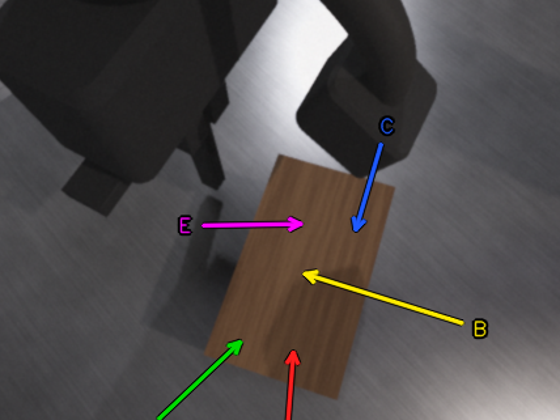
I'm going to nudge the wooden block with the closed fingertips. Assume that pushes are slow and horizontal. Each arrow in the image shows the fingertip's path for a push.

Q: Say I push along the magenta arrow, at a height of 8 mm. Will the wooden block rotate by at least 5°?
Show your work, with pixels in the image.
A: The push goes from (203, 225) to (300, 224).
In the image, it goes mostly right.
The center of mass is at (301, 279). Projected to the push's height, it's at (299, 285).
The push's line passes above the center of mass.
Pushing right, above the center of mass, turns it clockwise.
Answer: Yes
